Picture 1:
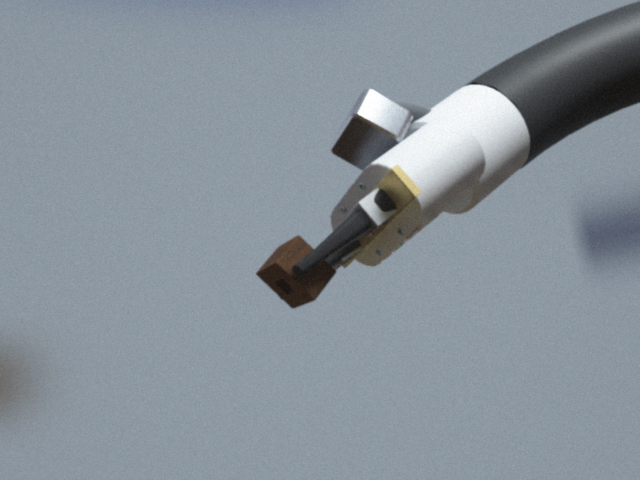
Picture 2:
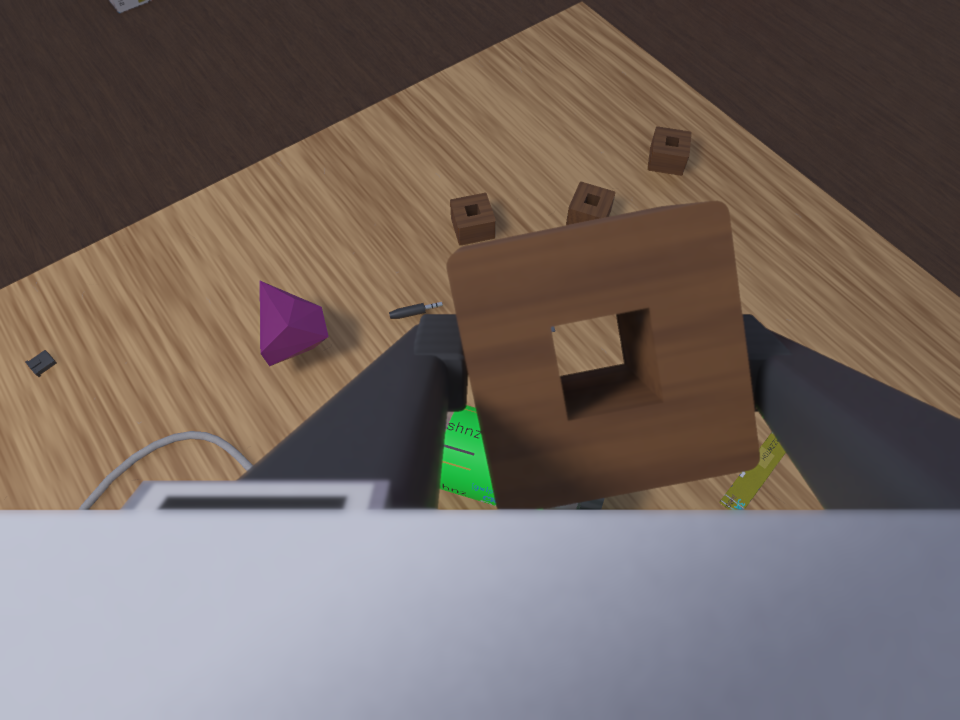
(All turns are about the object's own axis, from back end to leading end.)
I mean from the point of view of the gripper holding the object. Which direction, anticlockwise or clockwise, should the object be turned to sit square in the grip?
clockwise
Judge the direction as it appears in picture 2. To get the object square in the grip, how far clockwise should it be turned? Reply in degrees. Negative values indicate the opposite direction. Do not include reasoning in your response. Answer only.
11
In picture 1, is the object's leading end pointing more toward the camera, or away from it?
toward
